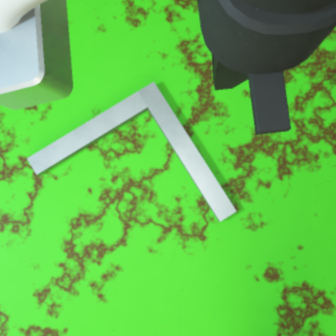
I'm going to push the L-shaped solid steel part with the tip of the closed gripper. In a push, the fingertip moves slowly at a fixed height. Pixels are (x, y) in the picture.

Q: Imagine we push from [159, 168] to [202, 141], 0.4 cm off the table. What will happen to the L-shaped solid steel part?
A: It slides, and turns counterclockwise by about 15° (seen from above).

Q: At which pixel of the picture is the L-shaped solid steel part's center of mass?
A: [141, 143]

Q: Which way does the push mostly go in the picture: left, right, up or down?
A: right
